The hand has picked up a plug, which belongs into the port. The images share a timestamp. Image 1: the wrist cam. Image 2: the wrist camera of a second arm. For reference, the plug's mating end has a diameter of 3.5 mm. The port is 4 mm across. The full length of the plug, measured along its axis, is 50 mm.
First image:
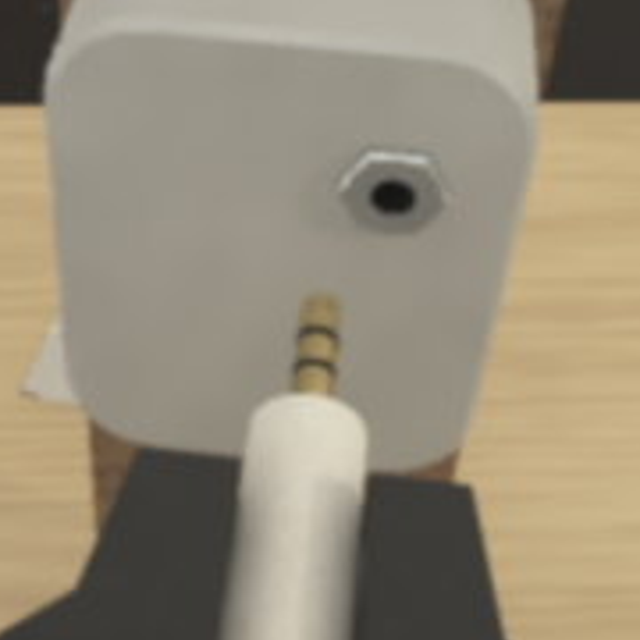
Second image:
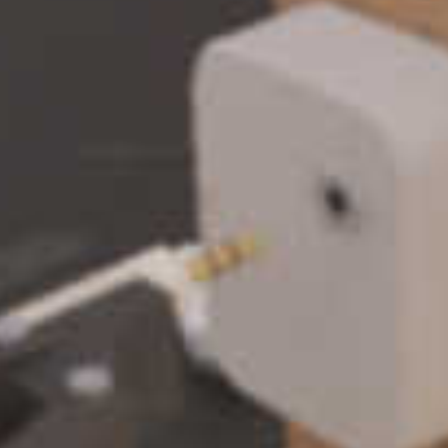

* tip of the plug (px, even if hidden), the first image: (321, 304)
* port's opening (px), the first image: (393, 197)
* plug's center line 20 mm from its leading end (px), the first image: (300, 497)
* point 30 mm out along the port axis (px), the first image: (376, 474)
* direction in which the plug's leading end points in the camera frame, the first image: [0.12, -0.69, 0.71]
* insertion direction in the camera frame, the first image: [0.12, -0.69, 0.71]
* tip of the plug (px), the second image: (255, 243)
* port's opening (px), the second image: (336, 201)
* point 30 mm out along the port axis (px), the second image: (152, 284)
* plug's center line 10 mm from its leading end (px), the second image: (195, 270)
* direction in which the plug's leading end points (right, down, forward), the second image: [0.79, -0.41, 0.46]
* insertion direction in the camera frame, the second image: [0.79, -0.40, 0.46]
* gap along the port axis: 9.3 mm
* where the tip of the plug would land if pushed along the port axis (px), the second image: (310, 218)
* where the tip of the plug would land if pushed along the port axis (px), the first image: (329, 230)

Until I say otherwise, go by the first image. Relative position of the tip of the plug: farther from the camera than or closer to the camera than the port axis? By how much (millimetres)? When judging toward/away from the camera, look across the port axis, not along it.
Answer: 4.2 mm farther

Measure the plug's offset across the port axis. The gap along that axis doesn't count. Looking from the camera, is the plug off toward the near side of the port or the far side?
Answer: Far side

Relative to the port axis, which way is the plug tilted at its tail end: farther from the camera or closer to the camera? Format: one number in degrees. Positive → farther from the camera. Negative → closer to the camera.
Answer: 0.1

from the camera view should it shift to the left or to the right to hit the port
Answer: to the right
